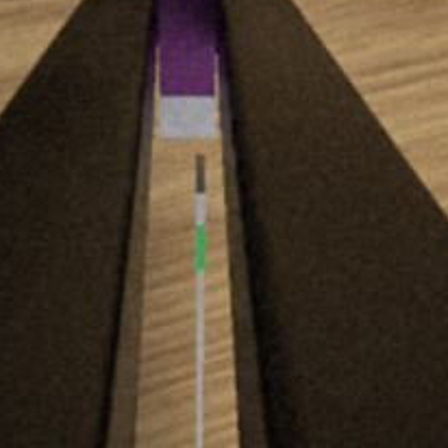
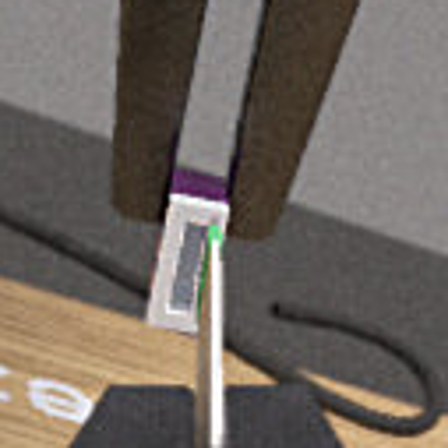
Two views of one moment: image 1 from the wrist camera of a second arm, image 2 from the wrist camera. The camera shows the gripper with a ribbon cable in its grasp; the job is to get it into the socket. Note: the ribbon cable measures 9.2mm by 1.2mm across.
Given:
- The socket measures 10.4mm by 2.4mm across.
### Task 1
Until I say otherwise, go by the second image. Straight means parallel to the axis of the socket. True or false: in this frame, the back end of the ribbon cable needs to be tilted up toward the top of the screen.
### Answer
True
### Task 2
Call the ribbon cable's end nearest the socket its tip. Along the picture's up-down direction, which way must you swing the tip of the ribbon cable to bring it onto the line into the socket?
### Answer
Downward
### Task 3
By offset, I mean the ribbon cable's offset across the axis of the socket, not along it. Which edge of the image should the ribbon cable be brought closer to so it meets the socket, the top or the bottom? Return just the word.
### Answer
bottom
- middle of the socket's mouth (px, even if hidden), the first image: (186, 112)
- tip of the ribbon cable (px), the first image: (200, 173)
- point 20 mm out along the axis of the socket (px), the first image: (186, 262)
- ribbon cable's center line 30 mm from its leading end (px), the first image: (199, 390)
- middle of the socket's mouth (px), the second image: (187, 268)
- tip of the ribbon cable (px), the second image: (208, 255)
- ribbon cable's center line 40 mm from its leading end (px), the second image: (207, 397)
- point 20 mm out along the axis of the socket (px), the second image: (186, 315)
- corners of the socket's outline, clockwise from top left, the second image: (185, 223), (206, 227), (188, 313), (168, 309)
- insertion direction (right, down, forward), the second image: [-0.04, -0.10, 0.99]
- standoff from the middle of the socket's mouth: 0.65 cm
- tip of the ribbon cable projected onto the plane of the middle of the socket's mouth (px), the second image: (207, 243)
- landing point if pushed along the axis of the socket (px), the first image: (200, 123)
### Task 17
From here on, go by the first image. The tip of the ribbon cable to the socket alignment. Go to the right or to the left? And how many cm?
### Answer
left, 0.18 cm
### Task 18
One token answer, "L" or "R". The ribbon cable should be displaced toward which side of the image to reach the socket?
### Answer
L
